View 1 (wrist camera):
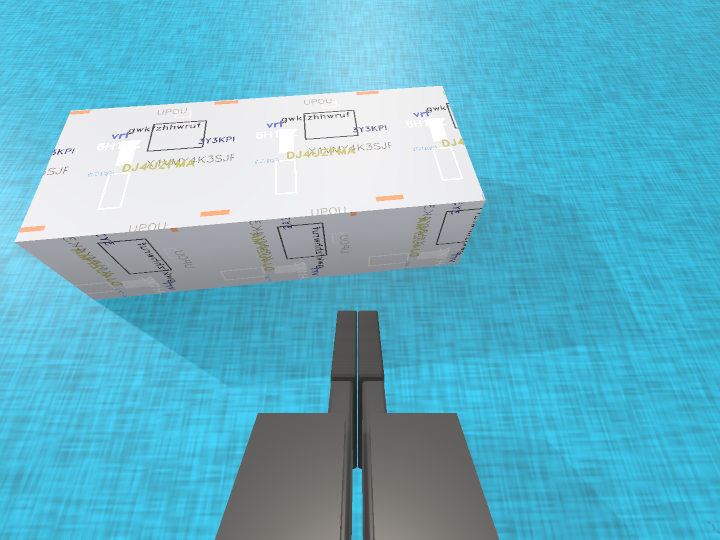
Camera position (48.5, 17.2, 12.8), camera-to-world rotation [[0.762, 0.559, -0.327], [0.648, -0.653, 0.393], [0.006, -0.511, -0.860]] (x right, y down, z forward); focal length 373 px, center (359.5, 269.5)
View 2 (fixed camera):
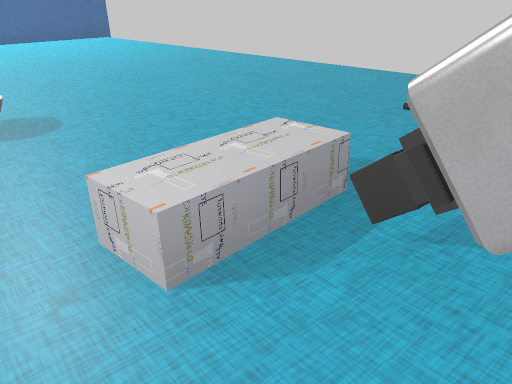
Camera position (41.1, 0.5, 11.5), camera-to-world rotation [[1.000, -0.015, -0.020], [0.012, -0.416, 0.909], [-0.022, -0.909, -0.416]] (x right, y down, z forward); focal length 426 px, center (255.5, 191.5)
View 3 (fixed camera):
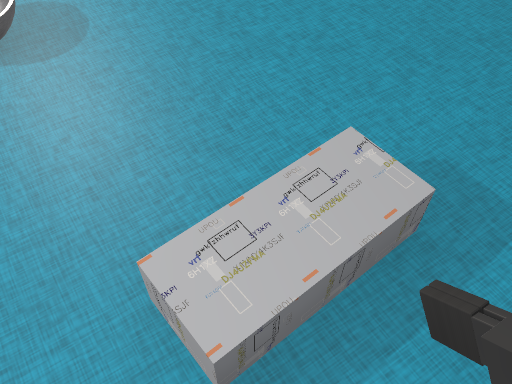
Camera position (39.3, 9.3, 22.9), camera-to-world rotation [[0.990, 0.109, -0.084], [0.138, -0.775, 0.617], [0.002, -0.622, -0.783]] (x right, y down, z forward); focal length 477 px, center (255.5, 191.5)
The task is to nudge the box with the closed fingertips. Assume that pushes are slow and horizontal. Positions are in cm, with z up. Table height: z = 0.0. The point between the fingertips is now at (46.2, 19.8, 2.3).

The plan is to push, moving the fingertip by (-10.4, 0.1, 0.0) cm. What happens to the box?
It slides, and turns clockwise by about 30° (seen from above).

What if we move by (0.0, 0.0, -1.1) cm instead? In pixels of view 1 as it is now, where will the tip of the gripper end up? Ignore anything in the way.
(357, 361)
